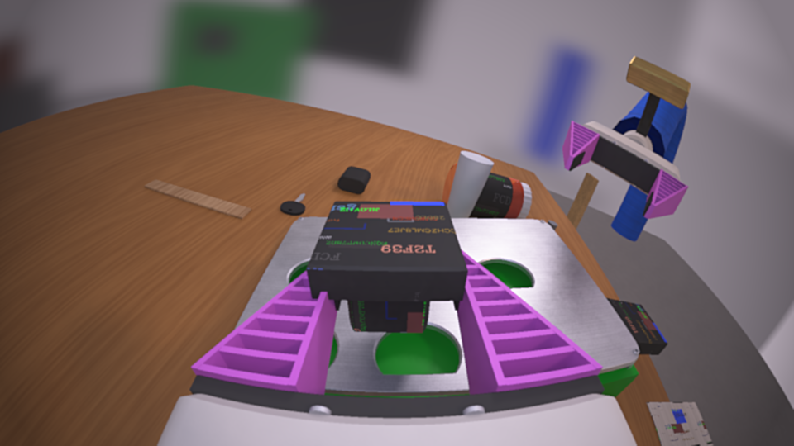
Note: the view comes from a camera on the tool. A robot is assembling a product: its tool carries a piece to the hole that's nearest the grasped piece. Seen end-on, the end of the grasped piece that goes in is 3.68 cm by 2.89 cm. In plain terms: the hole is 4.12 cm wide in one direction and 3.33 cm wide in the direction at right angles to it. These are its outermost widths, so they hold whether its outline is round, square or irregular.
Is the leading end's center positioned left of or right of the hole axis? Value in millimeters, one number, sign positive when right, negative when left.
-14.4

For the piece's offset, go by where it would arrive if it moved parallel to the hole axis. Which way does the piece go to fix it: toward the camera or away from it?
Toward the camera, 8.1 mm.

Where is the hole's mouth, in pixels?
[418, 352]

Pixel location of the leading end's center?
[388, 316]

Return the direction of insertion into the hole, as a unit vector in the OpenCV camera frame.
[-0.01, 0.88, 0.47]

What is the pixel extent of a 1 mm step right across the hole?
2.1

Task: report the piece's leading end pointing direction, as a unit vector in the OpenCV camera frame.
[-0.01, 0.88, 0.47]

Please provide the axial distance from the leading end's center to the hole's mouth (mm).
16.3 mm

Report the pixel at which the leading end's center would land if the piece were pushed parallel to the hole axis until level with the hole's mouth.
[389, 338]
